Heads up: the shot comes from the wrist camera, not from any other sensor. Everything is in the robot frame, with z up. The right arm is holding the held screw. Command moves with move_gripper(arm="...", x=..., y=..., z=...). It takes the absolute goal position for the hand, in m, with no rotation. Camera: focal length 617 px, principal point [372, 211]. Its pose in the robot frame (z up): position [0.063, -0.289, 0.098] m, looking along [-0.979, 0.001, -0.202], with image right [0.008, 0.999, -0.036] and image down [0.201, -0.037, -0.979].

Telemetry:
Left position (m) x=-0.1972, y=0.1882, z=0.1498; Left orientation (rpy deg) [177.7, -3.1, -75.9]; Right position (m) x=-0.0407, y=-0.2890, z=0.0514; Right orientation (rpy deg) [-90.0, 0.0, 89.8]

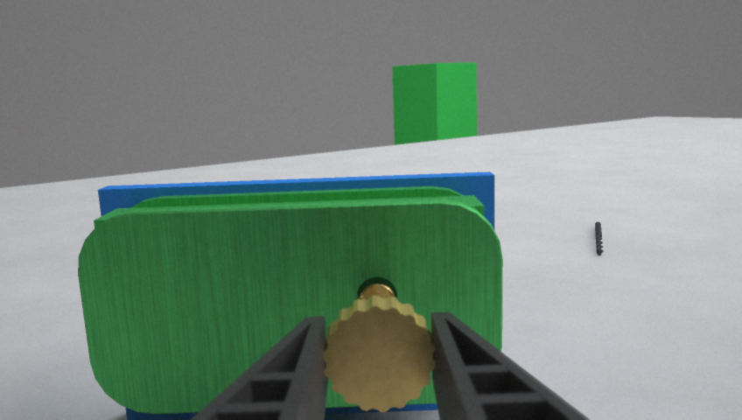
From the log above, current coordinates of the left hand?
x=-0.1972, y=0.1882, z=0.1498
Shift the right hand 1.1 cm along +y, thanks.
move_gripper(arm="right", x=-0.0407, y=-0.2780, z=0.0514)
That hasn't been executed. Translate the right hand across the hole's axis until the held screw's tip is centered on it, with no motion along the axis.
move_gripper(arm="right", x=-0.0407, y=-0.2890, z=0.0514)
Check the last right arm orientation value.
[-90.0, 0.0, 89.8]
